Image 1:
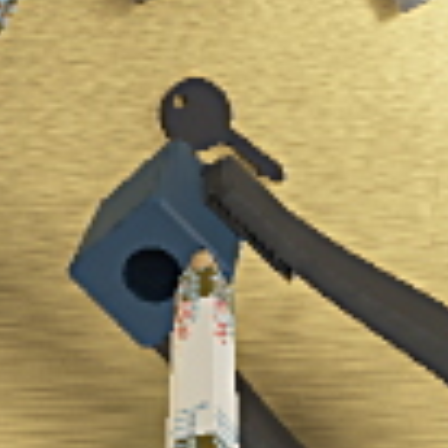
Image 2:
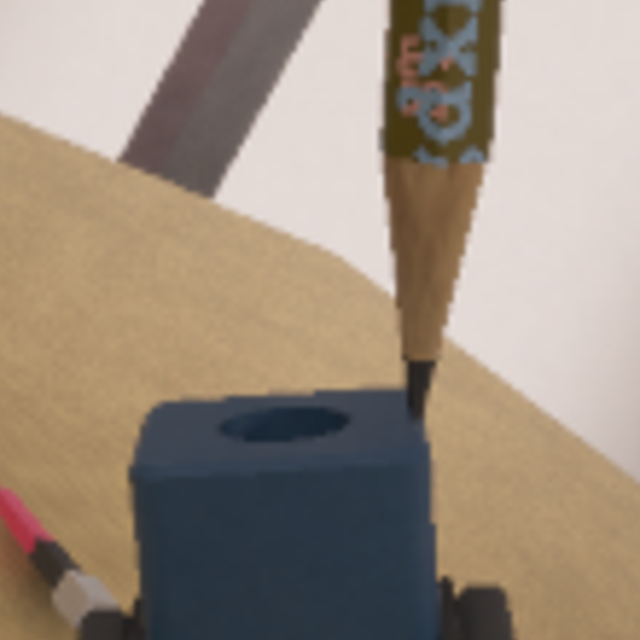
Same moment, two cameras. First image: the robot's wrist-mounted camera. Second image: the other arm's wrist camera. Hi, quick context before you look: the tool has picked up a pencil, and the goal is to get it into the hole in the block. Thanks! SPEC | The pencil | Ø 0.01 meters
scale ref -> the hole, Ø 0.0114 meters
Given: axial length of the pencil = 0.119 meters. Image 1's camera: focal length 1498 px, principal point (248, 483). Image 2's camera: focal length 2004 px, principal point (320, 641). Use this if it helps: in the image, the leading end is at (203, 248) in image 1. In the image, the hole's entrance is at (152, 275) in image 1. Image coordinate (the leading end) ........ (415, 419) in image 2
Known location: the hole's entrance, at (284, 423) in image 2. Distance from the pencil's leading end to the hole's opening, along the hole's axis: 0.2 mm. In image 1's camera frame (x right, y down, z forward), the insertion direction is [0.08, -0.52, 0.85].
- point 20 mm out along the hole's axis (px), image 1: (136, 320)
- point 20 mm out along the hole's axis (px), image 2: (267, 185)

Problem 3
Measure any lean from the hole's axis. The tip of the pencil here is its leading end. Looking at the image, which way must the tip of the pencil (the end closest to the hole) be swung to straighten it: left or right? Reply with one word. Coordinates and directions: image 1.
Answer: right

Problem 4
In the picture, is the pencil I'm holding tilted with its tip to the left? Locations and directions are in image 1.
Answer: Yes
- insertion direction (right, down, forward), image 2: [0.06, 0.93, 0.36]
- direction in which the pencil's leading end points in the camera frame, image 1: [-0.03, -0.48, 0.88]

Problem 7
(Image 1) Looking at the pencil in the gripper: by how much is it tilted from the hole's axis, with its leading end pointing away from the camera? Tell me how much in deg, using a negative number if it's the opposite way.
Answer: +4

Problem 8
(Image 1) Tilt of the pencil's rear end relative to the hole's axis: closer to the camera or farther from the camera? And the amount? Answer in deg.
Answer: closer, 4°
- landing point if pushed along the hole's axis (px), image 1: (203, 248)
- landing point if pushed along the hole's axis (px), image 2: (415, 422)

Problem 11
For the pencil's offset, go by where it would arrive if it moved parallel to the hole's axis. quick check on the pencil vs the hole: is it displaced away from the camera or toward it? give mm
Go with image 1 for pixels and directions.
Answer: toward the camera, 9 mm

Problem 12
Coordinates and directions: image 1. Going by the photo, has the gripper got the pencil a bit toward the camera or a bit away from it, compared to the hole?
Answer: A bit toward the camera, 9 mm.
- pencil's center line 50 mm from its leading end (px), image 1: (202, 356)
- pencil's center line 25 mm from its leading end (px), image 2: (437, 114)

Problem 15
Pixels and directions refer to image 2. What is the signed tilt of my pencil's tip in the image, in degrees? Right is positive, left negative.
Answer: -6°
